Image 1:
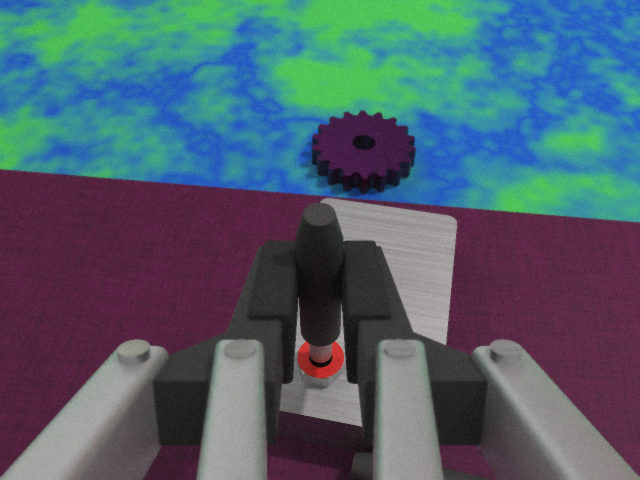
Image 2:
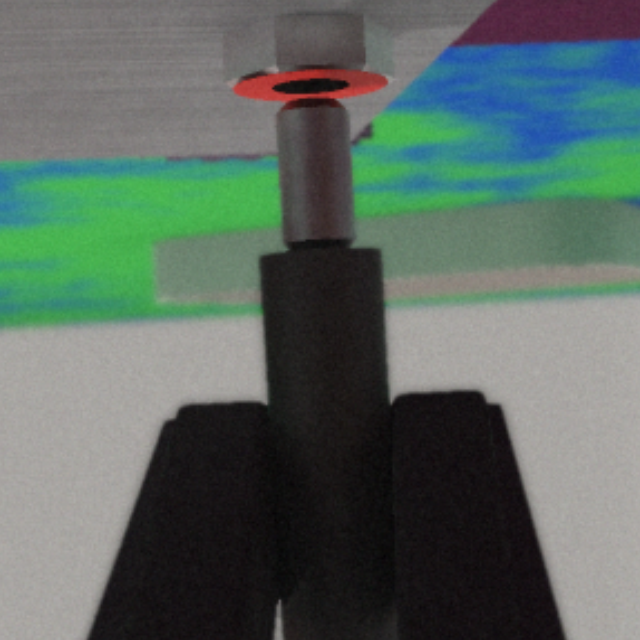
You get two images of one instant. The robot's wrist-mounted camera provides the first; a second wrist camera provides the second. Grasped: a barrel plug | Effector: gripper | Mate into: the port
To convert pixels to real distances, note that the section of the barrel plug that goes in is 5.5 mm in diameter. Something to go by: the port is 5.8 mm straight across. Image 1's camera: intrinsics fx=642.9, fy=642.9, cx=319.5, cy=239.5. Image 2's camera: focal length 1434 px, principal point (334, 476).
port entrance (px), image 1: (320, 357)
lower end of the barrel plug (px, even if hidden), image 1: (320, 354)
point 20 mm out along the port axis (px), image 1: (320, 309)
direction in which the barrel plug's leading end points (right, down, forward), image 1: [0.01, 0.66, 0.75]
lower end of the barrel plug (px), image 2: (311, 102)
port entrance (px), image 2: (310, 85)
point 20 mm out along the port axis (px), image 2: (325, 359)
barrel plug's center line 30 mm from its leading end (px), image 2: (335, 508)
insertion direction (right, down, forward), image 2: [-0.05, -1.00, -0.08]
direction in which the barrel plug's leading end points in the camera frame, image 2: [-0.06, -1.00, -0.08]
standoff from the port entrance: 1.2 mm
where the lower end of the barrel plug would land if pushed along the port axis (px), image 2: (310, 85)
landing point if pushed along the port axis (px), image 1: (320, 357)
